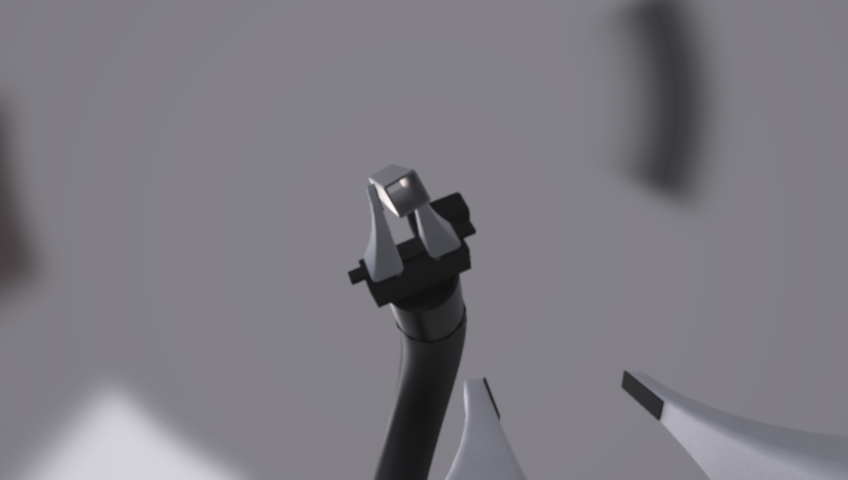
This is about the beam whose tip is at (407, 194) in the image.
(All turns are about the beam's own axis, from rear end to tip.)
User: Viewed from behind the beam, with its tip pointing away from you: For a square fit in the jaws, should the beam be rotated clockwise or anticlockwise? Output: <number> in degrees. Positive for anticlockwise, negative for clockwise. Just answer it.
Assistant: 8
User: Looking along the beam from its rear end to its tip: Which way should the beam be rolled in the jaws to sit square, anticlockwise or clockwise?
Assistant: anticlockwise
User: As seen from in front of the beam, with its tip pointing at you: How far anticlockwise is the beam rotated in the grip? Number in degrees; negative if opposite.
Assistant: 8
